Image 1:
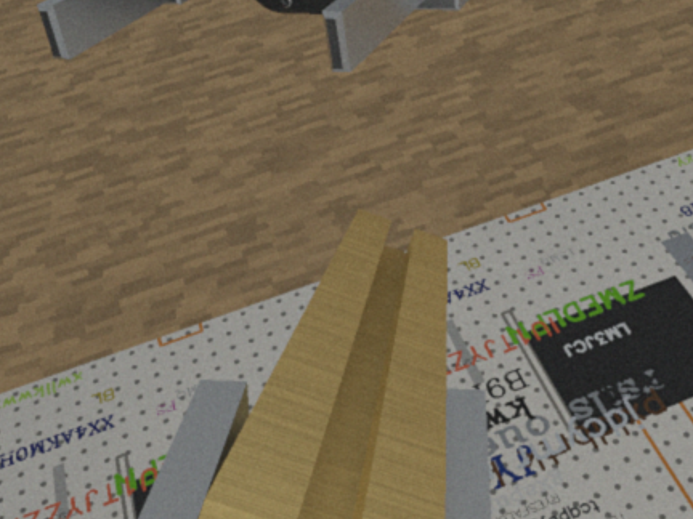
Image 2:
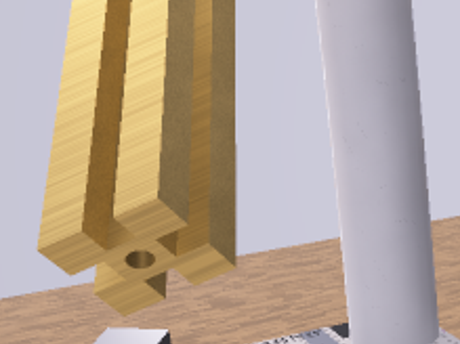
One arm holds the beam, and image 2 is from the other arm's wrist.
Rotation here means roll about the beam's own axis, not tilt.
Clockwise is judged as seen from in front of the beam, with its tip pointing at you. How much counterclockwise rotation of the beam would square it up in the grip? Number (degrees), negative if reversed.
-18

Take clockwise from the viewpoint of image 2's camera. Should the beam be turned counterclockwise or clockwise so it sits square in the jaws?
Clockwise

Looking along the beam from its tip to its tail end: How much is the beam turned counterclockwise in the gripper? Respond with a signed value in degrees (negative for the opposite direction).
18

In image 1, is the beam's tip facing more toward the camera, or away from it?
Away

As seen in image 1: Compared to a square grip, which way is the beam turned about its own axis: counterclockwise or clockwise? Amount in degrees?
Clockwise, 18 degrees

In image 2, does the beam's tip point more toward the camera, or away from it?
Toward
